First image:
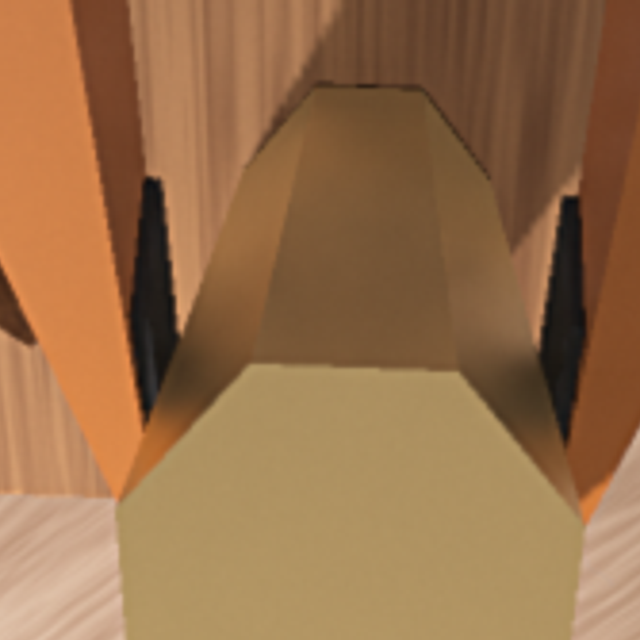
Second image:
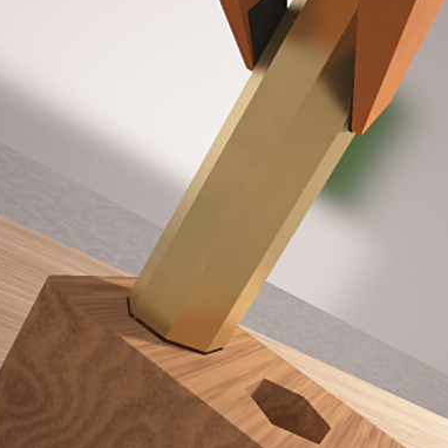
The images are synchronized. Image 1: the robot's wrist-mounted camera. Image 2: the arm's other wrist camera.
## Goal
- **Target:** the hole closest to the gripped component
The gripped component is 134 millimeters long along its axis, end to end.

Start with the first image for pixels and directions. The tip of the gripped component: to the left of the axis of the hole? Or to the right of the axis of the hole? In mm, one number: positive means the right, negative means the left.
-0.1
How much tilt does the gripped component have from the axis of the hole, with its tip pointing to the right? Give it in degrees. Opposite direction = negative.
0.1
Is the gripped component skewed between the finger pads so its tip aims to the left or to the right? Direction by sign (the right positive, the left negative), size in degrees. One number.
0.1
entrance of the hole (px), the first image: [366, 232]
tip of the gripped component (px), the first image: [365, 234]
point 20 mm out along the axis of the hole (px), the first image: [364, 264]
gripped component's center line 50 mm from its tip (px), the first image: [361, 326]
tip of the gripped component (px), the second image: [178, 320]
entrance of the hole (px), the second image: [176, 323]
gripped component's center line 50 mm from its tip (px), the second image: [250, 197]
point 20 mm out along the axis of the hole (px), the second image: [203, 276]
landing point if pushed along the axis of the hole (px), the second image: [176, 324]
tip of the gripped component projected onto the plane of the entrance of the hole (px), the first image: [365, 232]
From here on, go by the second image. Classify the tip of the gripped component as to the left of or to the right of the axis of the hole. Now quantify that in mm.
right, 0.1 mm
